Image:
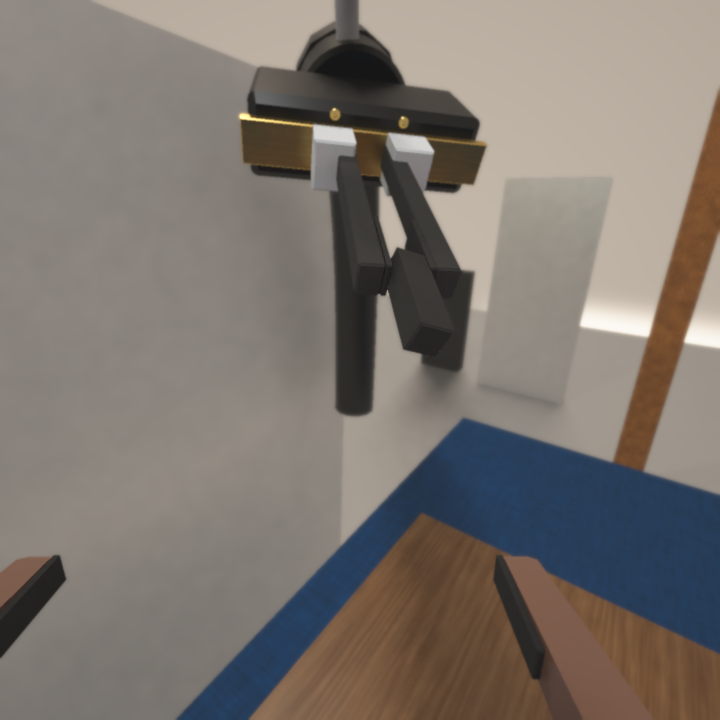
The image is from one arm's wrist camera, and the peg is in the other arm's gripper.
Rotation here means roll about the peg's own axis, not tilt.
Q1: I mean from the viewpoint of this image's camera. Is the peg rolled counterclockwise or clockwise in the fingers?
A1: Clockwise

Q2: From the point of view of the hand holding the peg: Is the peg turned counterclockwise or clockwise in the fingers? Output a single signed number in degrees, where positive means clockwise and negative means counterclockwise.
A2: -15

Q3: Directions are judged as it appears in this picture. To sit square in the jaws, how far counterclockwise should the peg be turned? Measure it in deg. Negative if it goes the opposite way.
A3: 15
